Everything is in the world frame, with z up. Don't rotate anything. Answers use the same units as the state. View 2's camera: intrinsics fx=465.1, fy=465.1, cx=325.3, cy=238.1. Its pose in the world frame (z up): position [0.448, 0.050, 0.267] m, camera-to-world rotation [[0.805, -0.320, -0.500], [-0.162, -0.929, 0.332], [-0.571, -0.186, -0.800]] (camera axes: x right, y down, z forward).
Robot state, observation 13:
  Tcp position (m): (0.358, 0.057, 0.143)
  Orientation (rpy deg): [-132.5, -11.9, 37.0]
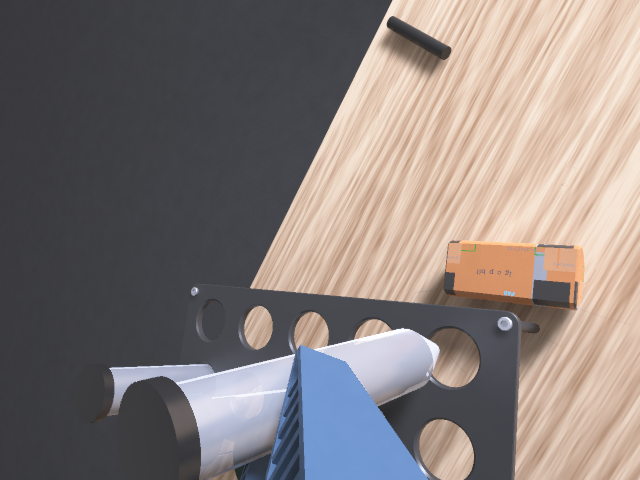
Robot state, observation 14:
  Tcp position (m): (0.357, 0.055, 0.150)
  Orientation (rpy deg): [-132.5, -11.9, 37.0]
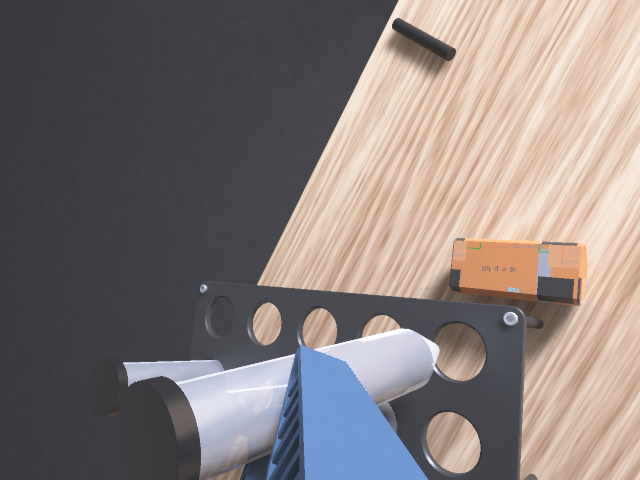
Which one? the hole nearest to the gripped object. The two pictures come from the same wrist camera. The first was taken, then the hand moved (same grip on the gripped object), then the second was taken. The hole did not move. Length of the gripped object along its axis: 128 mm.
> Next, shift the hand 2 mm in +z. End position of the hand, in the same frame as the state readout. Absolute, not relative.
(0.357, 0.055, 0.152)

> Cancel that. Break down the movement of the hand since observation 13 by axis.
(-0.001, -0.002, 0.007)
